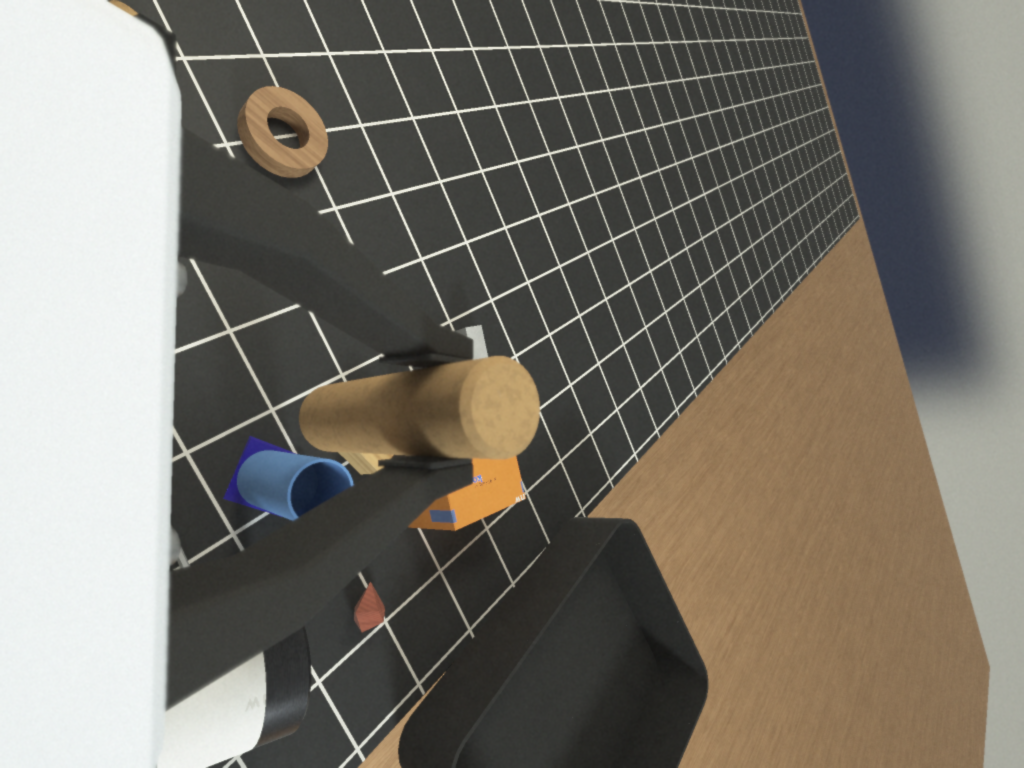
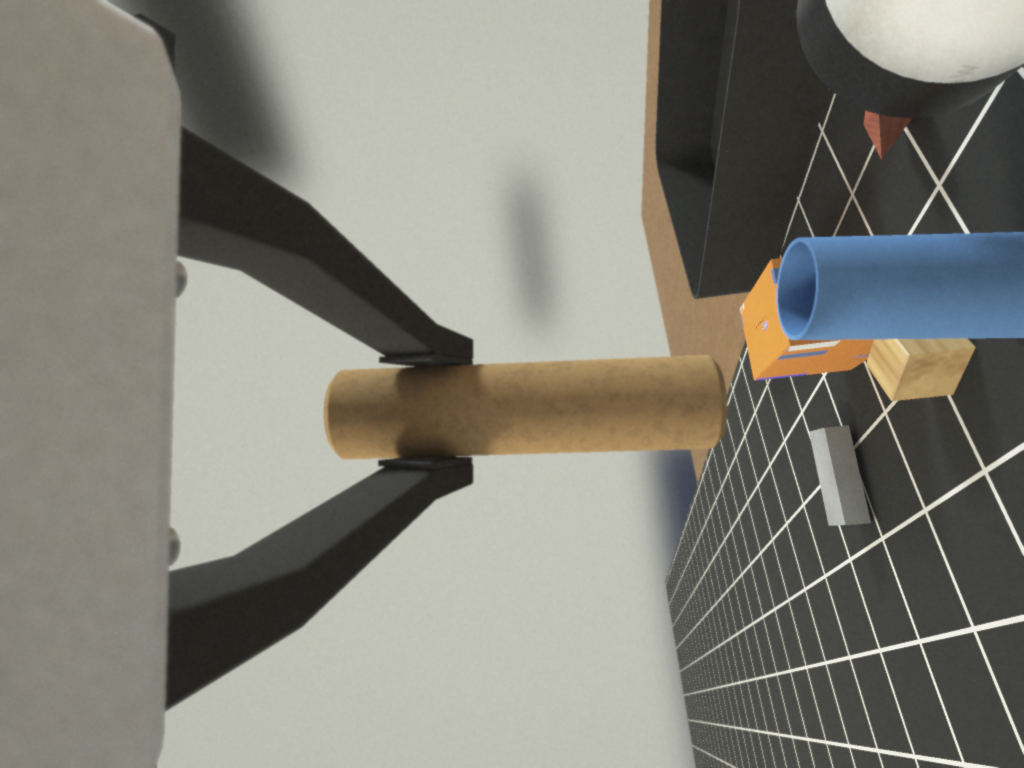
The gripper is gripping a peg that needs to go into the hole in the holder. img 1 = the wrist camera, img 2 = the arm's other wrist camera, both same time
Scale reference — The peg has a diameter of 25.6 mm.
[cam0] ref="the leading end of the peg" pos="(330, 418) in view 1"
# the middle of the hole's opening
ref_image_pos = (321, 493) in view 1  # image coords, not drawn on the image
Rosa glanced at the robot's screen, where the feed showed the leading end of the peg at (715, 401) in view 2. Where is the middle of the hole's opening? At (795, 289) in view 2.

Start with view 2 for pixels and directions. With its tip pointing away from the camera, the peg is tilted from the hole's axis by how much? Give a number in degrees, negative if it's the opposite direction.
1
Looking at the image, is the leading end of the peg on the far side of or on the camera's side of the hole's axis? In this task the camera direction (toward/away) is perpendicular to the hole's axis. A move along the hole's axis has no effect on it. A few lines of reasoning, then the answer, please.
View 2: tip at (715, 401), hole at (795, 289)
View 1: tip at (330, 418), hole at (321, 493)
Let g be the gap along the axis, d the offset away from view 2's camera, and s the offset downward in view 2
s ≈ 30.9 mm
In view 2 it looks 18.1 mm out along the axis: 0.93 g + 0.36 d - 0.03 s = 18.1
In view 1 it looks -6.0 mm out along the axis: 0.41 g + 0.89 d - 0.2 s = -6.0
Solving: g = 24.8 mm, d = -11.2 mm
=> Camera's side
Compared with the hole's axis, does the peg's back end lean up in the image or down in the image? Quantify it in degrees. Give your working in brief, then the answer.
Tip at (715, 401)
50 mm back along its center line: (532, 407)
If it were straight, that would be at (532, 401)
The difference has a component of 5.9 px down in the image
At about 3.55 px/mm, that's 5.9 / 3.55 = 1.7 mm
Its back end leans asin(1.7 / 50) = 2° that way, so its tip points up in the image
=> Down, 2 degrees
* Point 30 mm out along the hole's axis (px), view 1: (353, 501)
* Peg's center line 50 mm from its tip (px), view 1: (394, 414)
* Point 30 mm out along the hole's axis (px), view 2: (688, 291)
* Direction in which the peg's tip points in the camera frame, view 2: [1.00, -0.04, -0.07]
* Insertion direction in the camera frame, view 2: [1.00, 0.00, -0.08]
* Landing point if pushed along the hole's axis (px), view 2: (809, 401)
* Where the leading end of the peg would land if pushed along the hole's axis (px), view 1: (305, 417)
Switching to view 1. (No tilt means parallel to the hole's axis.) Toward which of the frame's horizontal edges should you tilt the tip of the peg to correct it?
Toward the top edge
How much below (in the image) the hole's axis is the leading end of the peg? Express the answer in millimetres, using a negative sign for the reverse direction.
-30.0
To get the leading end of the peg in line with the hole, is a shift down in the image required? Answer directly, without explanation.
Yes
